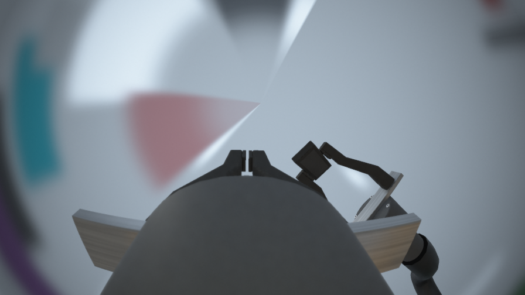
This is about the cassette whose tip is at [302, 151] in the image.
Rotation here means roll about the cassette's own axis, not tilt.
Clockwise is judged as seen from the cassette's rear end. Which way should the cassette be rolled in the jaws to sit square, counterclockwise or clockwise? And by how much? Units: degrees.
Clockwise, 9°

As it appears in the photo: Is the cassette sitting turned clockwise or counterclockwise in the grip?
Clockwise

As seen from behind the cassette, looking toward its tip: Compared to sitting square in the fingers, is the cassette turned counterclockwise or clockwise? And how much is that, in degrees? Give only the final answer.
Counterclockwise, 9°

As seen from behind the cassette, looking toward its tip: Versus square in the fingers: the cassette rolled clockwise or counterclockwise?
Counterclockwise
